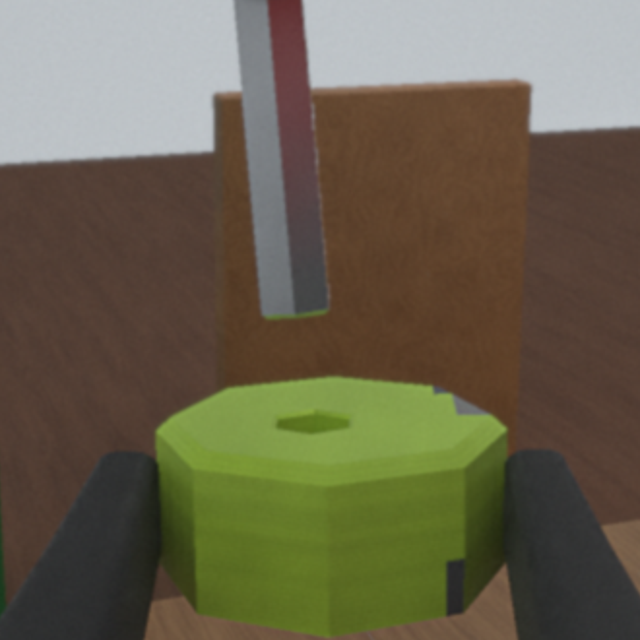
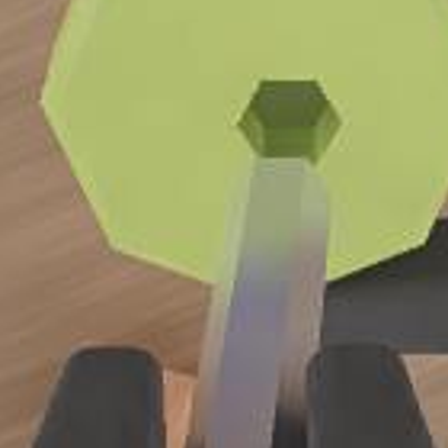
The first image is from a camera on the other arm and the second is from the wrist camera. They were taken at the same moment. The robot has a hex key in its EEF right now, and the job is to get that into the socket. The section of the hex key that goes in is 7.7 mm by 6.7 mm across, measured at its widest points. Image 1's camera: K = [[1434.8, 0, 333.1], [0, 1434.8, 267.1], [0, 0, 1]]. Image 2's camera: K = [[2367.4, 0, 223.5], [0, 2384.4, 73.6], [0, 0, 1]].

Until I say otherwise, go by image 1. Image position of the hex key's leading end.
(296, 314)
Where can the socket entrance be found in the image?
(312, 421)
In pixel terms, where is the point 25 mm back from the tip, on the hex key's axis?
(274, 64)
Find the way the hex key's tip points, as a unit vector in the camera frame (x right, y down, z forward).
[0.08, 0.99, 0.10]
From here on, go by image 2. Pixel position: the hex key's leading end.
(282, 195)
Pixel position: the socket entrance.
(289, 125)
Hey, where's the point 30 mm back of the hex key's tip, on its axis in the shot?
(252, 405)
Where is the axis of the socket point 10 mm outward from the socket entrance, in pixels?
(290, 172)
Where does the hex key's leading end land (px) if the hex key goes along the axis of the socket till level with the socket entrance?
(281, 143)
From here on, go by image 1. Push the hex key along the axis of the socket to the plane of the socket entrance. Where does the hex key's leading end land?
(298, 419)
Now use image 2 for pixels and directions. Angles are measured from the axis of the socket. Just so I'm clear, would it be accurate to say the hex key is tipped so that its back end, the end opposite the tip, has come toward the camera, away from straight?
No
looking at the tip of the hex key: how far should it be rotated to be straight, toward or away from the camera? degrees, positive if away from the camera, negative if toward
+4°
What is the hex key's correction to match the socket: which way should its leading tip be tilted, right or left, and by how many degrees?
Left, 4 degrees
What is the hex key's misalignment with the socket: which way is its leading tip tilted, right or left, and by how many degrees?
Right, 4 degrees
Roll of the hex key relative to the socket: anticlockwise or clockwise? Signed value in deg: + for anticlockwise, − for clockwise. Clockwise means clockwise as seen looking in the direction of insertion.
0
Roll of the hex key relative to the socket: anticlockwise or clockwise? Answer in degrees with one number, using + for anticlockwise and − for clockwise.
0
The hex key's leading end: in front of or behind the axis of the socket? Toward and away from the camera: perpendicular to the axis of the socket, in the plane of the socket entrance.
behind
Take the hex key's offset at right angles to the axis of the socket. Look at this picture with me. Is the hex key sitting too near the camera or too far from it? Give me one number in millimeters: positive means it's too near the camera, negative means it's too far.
-1.5 mm
